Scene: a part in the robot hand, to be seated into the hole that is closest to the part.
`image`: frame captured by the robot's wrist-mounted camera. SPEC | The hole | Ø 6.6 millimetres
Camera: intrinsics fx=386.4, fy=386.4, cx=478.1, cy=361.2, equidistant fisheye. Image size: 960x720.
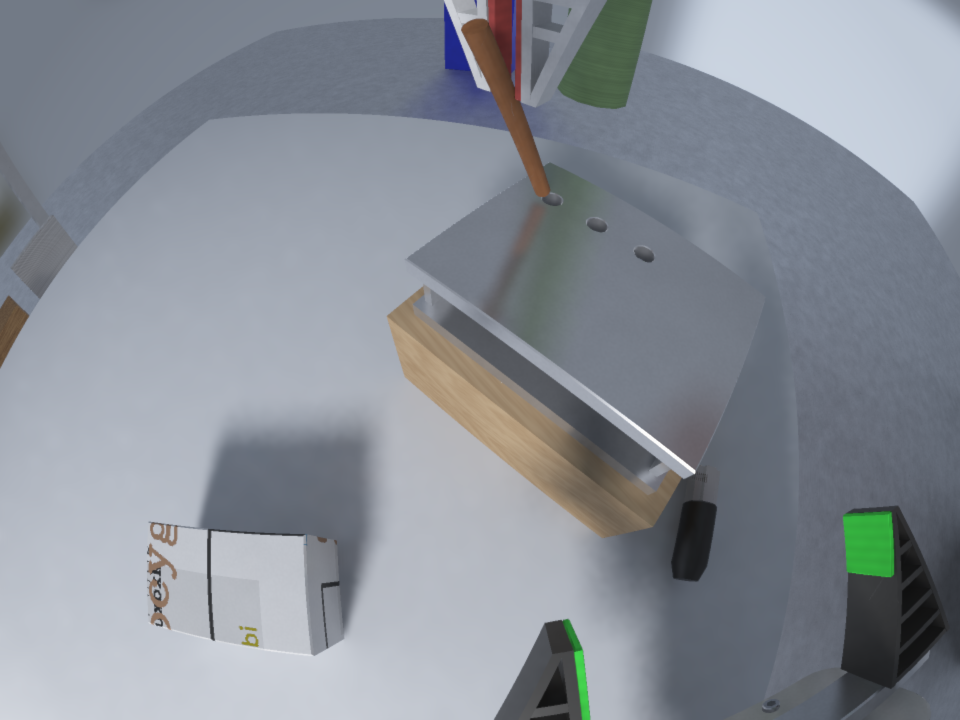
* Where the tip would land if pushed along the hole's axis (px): [541, 197]
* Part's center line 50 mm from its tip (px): [499, 80]

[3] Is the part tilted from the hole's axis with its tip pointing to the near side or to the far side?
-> Far side

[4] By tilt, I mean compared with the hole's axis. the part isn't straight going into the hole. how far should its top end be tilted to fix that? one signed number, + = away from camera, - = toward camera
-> +29°

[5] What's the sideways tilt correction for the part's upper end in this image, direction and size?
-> Right, 14°

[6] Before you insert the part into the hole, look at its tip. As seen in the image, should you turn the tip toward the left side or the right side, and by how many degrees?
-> The left side, 14 degrees
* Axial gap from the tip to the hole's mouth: 3.0 mm
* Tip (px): [542, 190]
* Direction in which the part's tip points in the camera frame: [0.31, 0.07, 0.95]
